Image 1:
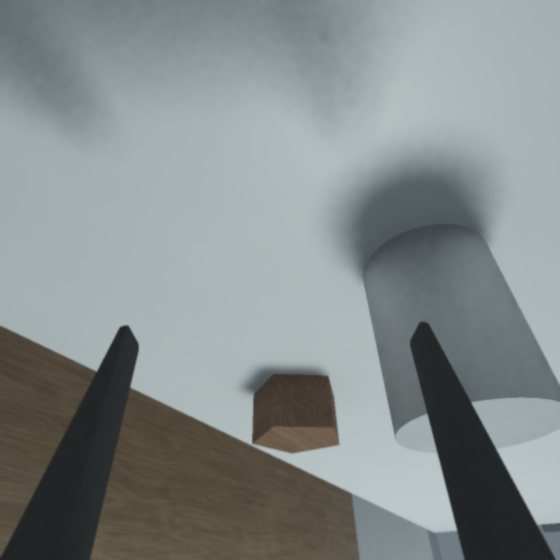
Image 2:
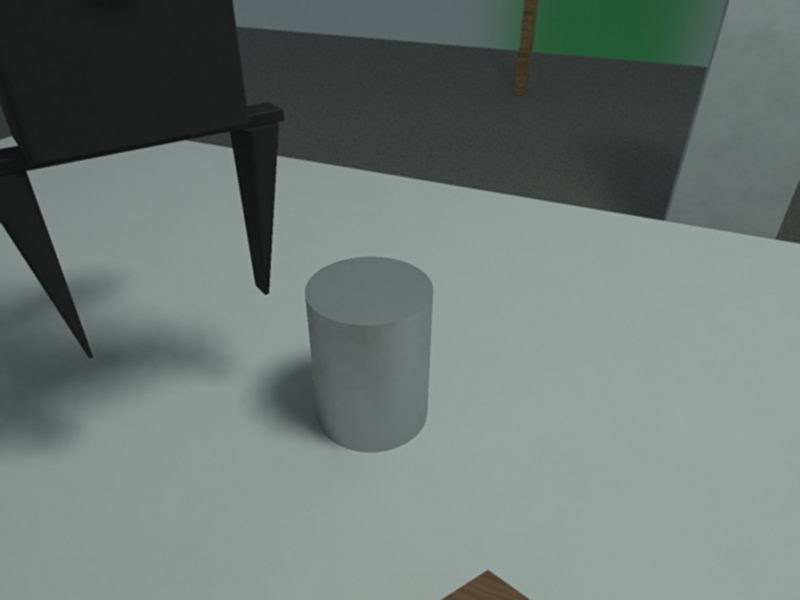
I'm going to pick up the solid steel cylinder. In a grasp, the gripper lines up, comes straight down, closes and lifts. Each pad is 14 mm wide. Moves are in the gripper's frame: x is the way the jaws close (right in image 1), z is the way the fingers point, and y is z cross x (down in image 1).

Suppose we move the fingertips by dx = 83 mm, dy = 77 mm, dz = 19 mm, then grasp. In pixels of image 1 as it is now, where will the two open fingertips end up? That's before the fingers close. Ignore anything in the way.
(349, 380) and (523, 377)

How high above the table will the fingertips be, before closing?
54 mm

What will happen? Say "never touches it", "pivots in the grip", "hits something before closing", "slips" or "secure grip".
slips
